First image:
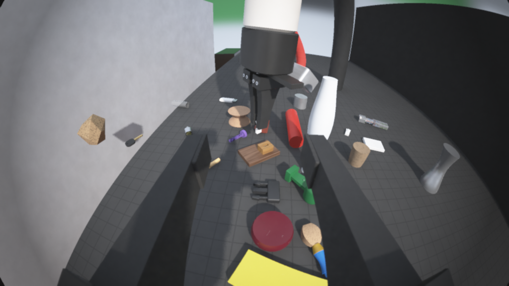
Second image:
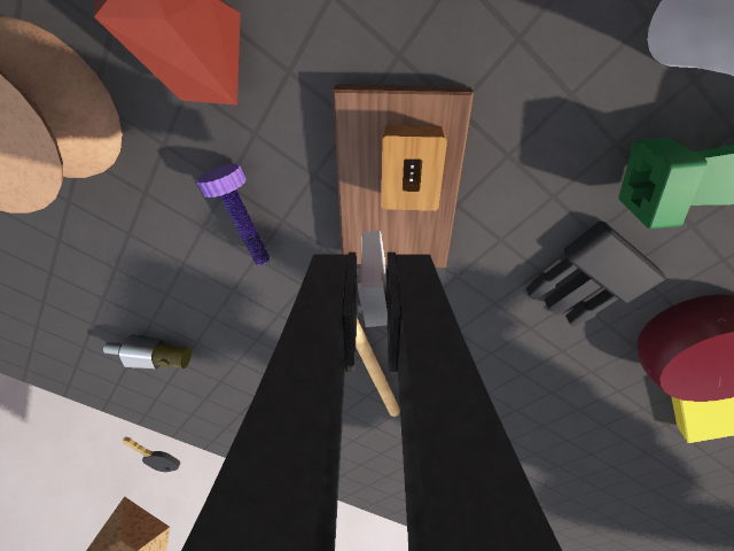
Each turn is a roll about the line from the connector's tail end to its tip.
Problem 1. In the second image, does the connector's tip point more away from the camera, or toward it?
away

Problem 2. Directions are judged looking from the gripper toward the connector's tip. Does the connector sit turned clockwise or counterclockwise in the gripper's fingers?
counterclockwise

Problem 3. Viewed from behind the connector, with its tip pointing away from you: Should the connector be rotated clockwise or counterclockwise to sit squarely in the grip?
clockwise
